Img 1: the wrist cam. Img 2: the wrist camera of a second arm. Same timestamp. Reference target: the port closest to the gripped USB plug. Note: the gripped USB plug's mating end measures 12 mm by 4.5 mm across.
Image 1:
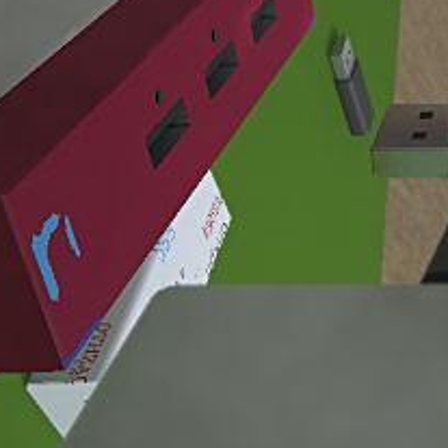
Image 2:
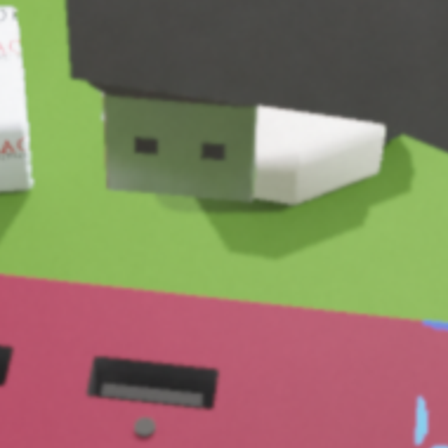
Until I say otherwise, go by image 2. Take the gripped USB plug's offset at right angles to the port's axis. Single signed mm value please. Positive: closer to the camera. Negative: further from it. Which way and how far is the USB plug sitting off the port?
-1

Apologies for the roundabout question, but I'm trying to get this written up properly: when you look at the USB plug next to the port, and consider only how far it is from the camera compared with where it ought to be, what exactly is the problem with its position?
It's too far from the camera

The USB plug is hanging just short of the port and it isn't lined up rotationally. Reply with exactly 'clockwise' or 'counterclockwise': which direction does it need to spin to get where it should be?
clockwise

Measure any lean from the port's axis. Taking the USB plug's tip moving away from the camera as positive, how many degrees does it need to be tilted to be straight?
3.0°

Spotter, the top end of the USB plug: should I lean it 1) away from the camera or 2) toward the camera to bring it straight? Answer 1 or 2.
2

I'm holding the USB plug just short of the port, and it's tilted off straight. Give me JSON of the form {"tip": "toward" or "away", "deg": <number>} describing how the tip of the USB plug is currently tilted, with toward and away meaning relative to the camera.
{"tip": "toward", "deg": 3.0}

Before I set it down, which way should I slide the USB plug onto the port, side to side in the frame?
Left

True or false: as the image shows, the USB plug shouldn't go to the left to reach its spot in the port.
False
